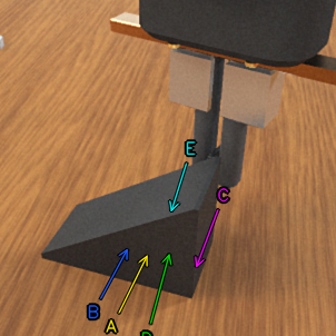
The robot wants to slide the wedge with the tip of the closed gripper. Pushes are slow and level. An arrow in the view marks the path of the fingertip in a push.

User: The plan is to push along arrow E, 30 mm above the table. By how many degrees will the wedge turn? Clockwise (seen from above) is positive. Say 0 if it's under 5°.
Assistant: 25
